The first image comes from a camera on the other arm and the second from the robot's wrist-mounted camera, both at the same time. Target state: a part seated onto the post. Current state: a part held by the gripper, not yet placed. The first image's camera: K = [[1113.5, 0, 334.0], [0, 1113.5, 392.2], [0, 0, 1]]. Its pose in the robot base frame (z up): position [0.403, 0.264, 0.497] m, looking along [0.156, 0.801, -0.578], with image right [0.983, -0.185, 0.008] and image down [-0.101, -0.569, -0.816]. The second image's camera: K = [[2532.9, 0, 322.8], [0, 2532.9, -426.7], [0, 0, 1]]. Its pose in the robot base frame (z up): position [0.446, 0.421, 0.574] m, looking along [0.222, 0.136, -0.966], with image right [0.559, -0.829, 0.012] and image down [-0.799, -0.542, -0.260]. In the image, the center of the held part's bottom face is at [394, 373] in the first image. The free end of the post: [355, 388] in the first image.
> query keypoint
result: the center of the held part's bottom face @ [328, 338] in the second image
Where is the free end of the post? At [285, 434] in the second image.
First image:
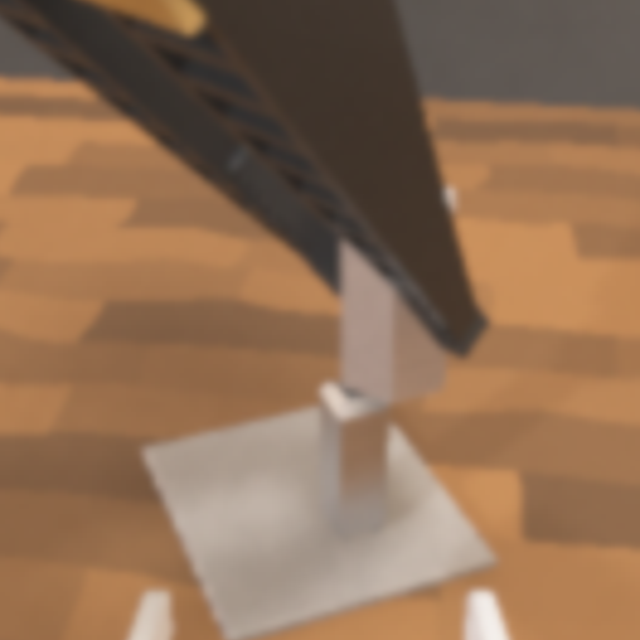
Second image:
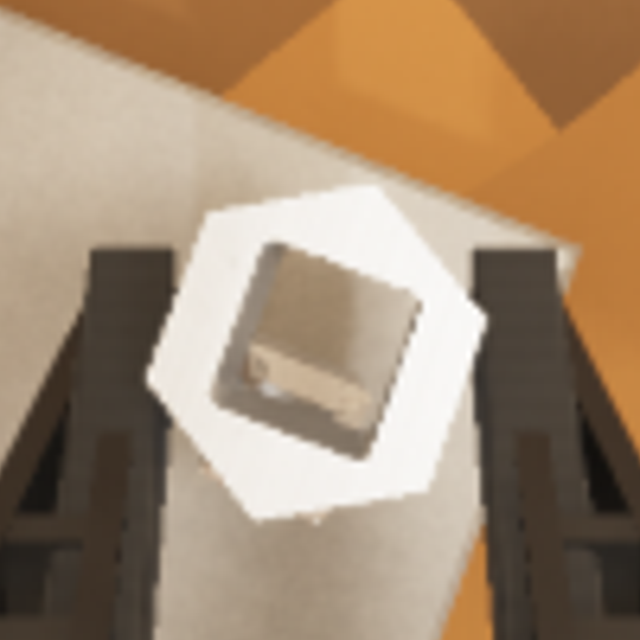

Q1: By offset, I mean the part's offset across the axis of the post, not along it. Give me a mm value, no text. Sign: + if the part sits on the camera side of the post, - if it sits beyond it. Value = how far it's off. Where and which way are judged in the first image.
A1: -2.7

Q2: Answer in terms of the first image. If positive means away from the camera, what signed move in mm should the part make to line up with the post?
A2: -2.7 mm

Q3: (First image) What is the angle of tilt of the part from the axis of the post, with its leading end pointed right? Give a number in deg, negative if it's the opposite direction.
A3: 1
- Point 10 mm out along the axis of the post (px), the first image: [356, 338]
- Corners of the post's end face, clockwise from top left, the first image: [325, 381], [366, 371], [385, 395], [343, 405]
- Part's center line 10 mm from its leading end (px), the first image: [395, 322]
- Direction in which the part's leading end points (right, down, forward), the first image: [0.01, 0.84, 0.55]
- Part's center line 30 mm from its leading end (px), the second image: [316, 348]
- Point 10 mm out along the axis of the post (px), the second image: [284, 445]
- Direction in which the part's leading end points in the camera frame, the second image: [0.03, 0.27, 0.96]
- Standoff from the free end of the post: 1.5 mm
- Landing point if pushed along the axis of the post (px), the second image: [328, 337]
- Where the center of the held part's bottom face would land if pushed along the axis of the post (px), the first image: [394, 380]
